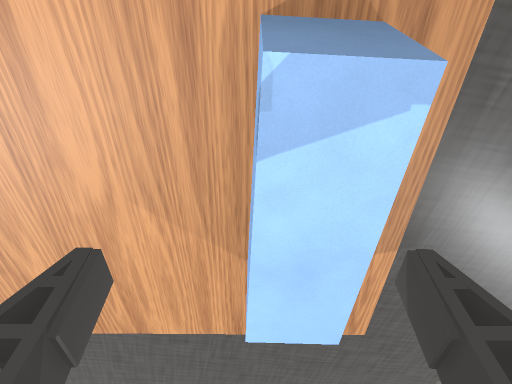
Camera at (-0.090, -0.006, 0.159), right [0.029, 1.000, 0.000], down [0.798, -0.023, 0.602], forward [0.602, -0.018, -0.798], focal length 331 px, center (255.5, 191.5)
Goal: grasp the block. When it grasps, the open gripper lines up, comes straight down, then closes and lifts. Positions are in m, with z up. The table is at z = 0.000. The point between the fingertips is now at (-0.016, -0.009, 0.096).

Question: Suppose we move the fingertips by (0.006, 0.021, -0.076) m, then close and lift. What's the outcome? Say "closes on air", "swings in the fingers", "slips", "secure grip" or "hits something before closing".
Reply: secure grip

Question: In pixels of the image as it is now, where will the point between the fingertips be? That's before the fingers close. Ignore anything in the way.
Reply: (300, 149)

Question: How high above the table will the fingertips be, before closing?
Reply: 0.020 m
